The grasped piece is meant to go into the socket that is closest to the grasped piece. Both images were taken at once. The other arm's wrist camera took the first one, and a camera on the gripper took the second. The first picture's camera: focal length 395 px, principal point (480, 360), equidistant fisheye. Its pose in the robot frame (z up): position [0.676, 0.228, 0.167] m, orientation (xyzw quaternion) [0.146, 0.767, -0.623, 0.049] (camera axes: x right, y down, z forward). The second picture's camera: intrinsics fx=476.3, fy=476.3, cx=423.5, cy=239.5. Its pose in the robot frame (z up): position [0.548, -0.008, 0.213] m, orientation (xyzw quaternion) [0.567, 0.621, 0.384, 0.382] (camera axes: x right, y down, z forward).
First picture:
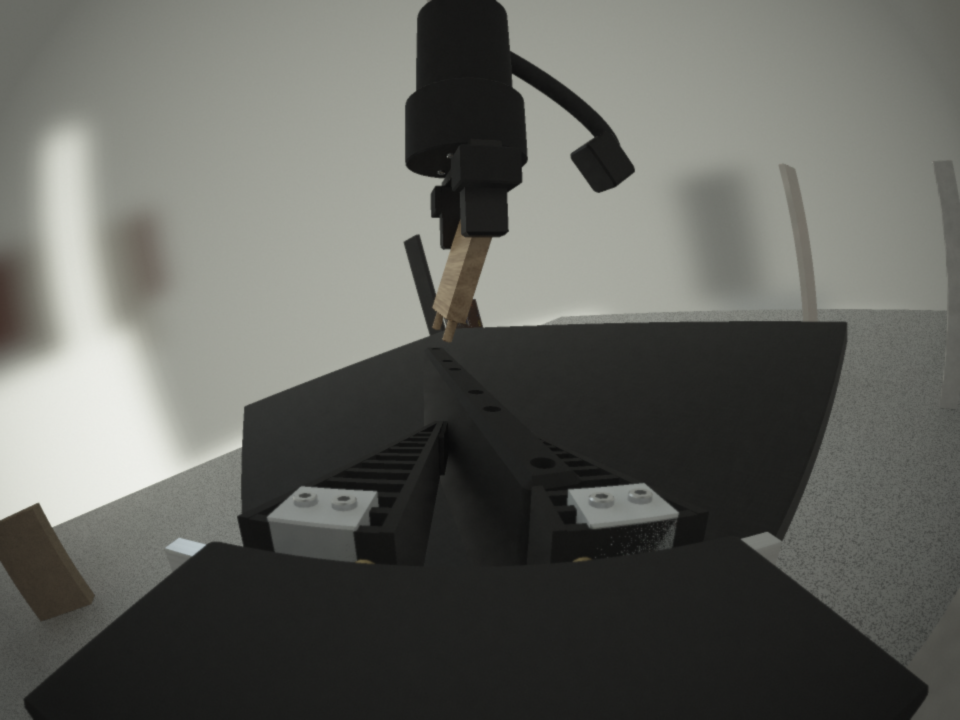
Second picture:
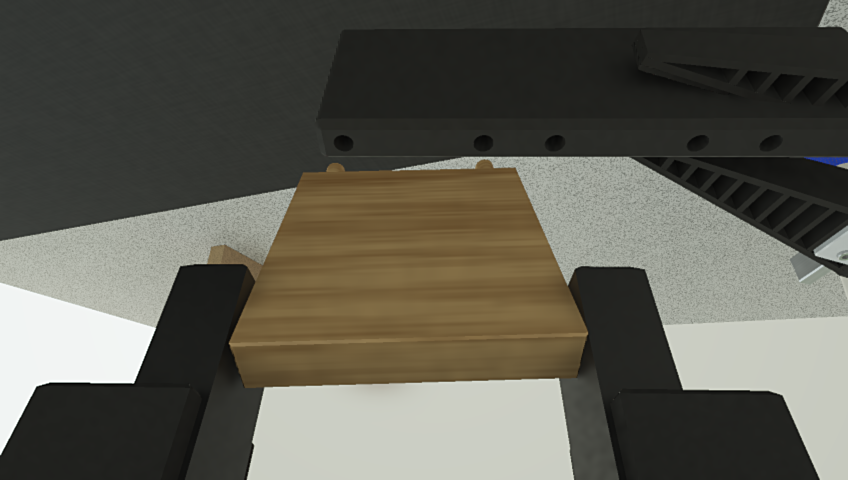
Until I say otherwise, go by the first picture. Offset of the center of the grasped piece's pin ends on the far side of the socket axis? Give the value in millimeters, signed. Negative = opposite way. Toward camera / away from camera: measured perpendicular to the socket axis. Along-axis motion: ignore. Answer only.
0.5
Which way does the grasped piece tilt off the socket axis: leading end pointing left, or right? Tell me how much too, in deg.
16° left
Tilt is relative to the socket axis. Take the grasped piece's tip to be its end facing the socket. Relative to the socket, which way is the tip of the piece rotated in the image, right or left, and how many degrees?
Left, 16 degrees
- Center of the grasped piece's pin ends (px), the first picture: (440, 334)
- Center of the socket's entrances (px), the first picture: (440, 354)
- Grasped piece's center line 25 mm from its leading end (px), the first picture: (453, 295)
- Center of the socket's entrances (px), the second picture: (413, 143)
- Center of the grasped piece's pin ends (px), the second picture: (410, 168)
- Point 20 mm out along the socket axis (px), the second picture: (411, 186)
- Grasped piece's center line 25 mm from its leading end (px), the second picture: (410, 209)
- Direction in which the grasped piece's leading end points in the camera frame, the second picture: [-0.02, -0.55, 0.84]
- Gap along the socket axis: 11.9 mm
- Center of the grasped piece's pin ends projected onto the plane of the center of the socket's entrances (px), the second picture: (411, 143)
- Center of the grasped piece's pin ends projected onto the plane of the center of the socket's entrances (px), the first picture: (440, 354)
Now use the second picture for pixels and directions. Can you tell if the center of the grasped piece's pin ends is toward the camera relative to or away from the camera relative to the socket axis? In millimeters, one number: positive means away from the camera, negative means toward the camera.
0.1
